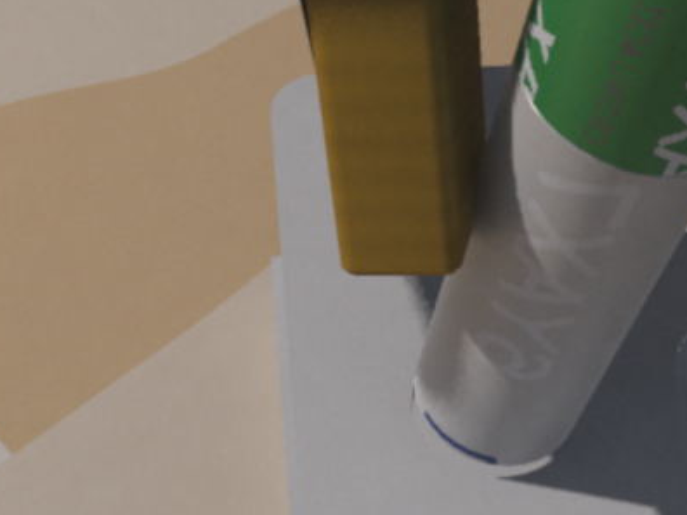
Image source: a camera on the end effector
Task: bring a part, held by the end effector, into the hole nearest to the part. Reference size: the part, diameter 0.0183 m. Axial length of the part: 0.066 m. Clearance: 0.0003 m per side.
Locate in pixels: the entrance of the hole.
(497, 401)
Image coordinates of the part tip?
(496, 394)
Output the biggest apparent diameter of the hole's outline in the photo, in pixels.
170 px
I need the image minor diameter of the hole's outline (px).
145 px
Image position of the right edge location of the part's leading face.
(576, 407)
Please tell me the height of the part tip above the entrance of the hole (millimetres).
2 mm
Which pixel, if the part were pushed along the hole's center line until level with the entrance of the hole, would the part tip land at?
(496, 402)
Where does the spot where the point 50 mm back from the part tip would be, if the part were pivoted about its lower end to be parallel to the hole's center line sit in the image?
(516, 39)
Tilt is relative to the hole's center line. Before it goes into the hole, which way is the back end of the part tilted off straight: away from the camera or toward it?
The back end is tilted 1.8° away from the camera.
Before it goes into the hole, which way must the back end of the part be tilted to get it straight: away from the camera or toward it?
The back end must be tilted 1.8° toward the camera.
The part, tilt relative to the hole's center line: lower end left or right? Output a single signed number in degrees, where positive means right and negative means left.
-11.2
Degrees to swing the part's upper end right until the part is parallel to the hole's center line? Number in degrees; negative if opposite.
-11.2
